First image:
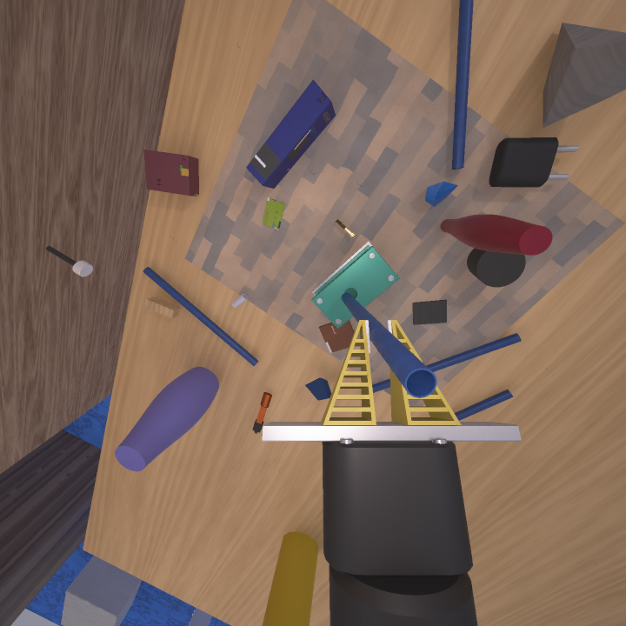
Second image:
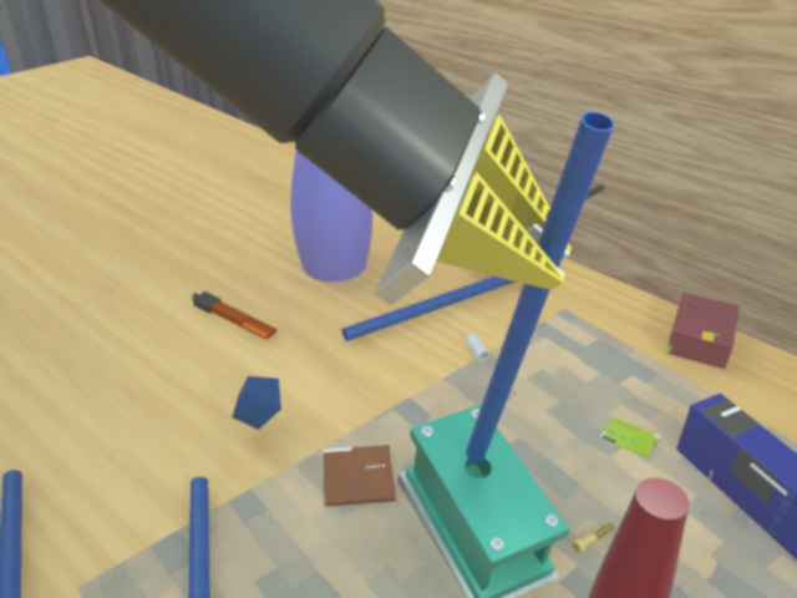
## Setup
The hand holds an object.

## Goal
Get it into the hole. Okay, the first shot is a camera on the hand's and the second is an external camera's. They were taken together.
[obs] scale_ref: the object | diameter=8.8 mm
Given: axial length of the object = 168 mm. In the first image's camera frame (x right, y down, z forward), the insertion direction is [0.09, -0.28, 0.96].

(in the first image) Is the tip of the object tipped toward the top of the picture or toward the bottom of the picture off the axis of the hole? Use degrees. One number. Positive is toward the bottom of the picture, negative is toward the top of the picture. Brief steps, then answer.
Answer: Tip at [346, 297]
50 mm back along its center line: [354, 307]
If it were straight, that would be at [348, 313]
The difference has a component of 5.8 px toward the top of the picture
At about 1.37 px/mm, that's 5.8 / 1.37 = 4.2 mm
Its rear end leans asin(4.2 / 50) = 5° that way, so its tip points toward the bottom of the picture
Answer: 5
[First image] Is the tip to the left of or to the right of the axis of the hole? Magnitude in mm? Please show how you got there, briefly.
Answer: Tip at [346, 297], hole at [350, 294]
Gap along the axis ≈ 3.8 mm
Pushed straight in, it lands at [346, 296]
Its miss has a component of 4.6 px left
Scale that way ≈ 1.13 px/mm
Offset = 4.6 / 1.13 = 4.1 mm
Answer: Left, 4.1 mm
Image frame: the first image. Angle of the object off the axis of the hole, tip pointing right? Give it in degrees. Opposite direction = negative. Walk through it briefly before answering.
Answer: Tip at [346, 297]
50 mm back along its center line: [354, 307]
If it were straight, that would be at [348, 313]
The difference has a component of 6.7 px right
At about 1.44 px/mm, that's 6.7 / 1.44 = 4.7 mm
Its rear end leans asin(4.7 / 50) = 5° that way, so its tip points left
Answer: -5
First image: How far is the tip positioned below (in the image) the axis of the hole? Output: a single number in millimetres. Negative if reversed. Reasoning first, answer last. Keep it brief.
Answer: Tip at [346, 297], hole at [350, 294]
Gap along the axis ≈ 3.8 mm
Pushed straight in, it lands at [346, 296]
Its miss has a component of 2.7 px toward the bottom of the picture
Scale that way ≈ 1.1 px/mm
Offset = 2.7 / 1.1 = 2.5 mm
Answer: 2.5
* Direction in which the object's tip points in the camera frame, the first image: [0.00, -0.20, 0.98]
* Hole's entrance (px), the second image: [478, 466]
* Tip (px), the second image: [475, 452]
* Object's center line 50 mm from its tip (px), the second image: [500, 384]
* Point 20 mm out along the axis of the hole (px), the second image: [484, 437]
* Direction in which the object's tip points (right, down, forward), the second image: [-0.11, 0.67, 0.73]
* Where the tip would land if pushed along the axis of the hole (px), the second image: [474, 457]
